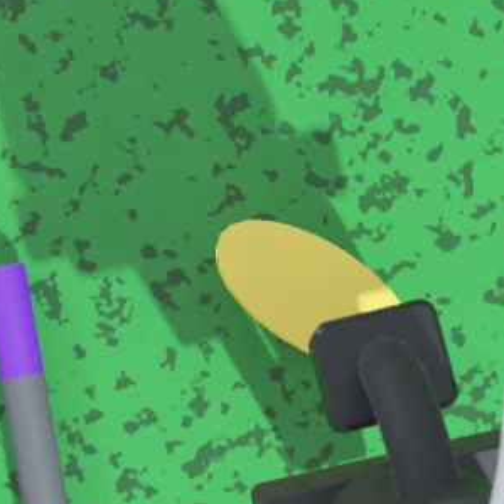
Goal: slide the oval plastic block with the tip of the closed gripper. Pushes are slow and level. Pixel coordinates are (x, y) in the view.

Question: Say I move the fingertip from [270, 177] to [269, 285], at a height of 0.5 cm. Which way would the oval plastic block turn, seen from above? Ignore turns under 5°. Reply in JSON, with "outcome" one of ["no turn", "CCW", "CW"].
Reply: {"outcome": "CCW"}
